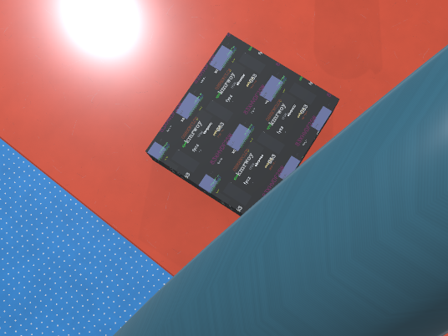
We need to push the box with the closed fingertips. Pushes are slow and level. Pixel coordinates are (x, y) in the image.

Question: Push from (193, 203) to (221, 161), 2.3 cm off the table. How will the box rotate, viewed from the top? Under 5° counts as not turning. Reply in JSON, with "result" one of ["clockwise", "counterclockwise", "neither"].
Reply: {"result": "neither"}
